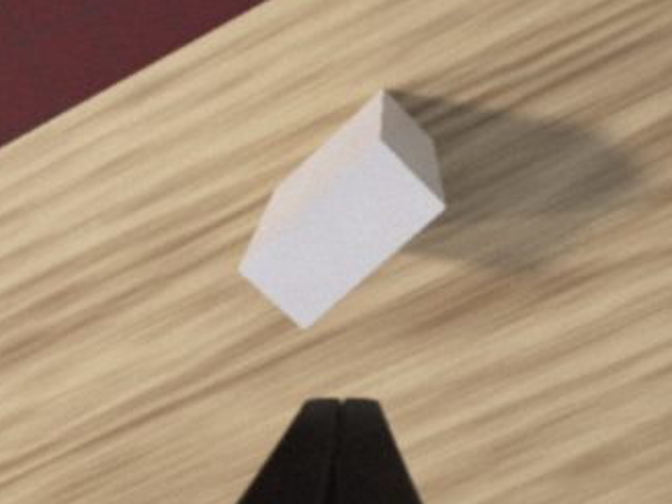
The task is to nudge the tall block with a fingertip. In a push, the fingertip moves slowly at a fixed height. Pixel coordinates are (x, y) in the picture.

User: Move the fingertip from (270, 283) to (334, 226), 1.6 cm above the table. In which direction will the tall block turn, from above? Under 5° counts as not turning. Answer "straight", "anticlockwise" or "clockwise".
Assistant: anticlockwise
